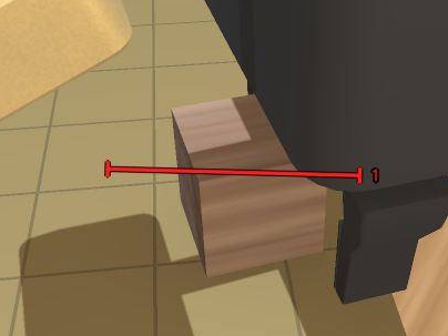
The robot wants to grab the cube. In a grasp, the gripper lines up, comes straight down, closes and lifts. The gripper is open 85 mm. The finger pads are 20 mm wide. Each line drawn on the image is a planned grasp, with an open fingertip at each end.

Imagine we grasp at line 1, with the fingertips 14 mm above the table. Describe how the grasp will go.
It's held firmly, and lifts cleanly.
